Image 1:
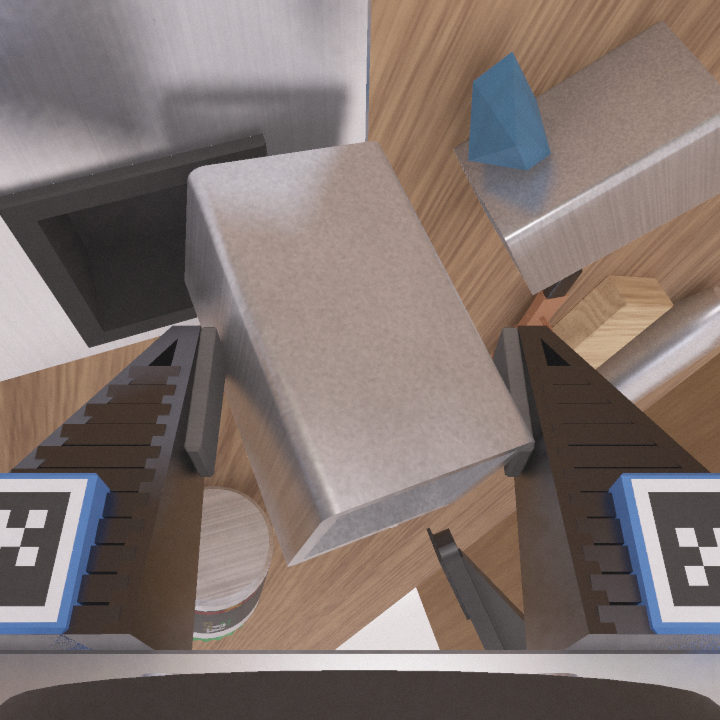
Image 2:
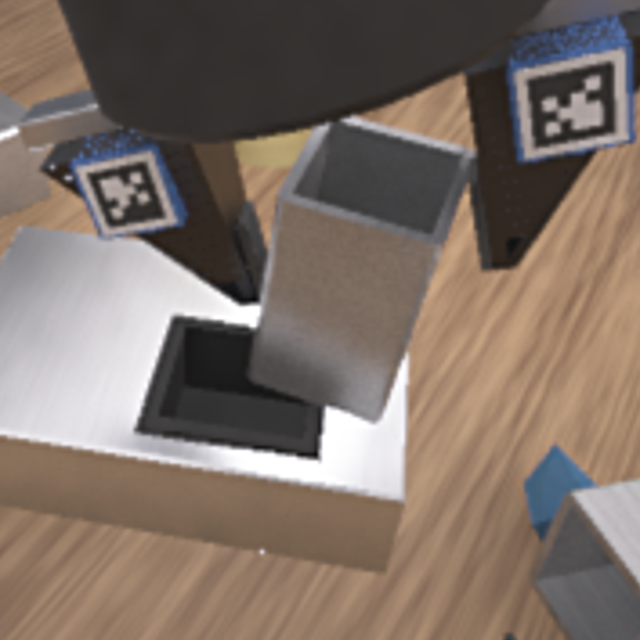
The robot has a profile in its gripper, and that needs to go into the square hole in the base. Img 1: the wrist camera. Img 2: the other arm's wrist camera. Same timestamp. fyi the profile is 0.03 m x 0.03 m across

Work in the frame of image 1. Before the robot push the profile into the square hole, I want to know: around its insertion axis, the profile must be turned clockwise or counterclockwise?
Counterclockwise
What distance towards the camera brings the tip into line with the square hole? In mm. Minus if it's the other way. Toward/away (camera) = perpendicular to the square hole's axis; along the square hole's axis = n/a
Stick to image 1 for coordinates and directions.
-6.9
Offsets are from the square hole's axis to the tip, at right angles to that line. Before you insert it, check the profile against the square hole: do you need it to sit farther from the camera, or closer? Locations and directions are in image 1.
Farther
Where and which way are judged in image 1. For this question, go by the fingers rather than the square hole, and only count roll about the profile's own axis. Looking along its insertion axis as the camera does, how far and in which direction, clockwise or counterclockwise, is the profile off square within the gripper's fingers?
It's 14.7° clockwise off square in the fingers.
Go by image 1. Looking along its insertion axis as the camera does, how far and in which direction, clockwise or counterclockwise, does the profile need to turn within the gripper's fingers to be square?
It needs to turn 14.7° counterclockwise in the fingers.
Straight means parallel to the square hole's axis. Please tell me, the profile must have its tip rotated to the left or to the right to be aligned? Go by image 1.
To the right.
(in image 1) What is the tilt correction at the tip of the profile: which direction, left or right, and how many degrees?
Right, 3.0°
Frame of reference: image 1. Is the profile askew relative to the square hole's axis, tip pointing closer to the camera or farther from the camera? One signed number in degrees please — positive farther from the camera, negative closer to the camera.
-7.0
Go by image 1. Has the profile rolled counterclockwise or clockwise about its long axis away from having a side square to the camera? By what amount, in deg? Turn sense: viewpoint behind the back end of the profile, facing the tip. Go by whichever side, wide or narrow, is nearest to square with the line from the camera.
21.7 degrees clockwise
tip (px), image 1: (277, 218)
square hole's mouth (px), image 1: (167, 258)
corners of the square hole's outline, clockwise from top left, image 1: (36, 220), (243, 169), (265, 286), (103, 331)
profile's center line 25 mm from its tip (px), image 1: (334, 350)
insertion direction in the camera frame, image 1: [-0.33, -0.82, 0.46]
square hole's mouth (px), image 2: (240, 378)
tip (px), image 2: (331, 354)
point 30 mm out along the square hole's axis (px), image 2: (249, 270)
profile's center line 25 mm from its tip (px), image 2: (353, 273)
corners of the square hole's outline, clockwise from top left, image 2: (185, 325), (316, 343), (303, 438), (157, 415)
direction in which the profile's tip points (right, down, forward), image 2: [-0.02, 0.65, 0.76]
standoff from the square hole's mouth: 4.2 mm
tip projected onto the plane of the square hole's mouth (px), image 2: (329, 368)
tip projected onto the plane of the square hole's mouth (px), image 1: (270, 199)
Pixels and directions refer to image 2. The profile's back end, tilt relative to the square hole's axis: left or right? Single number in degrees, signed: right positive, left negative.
3.0
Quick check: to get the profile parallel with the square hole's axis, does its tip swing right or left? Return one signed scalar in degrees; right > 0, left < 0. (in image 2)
3.0
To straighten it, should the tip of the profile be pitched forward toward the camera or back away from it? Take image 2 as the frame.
The tip should be pitched forward toward the camera.
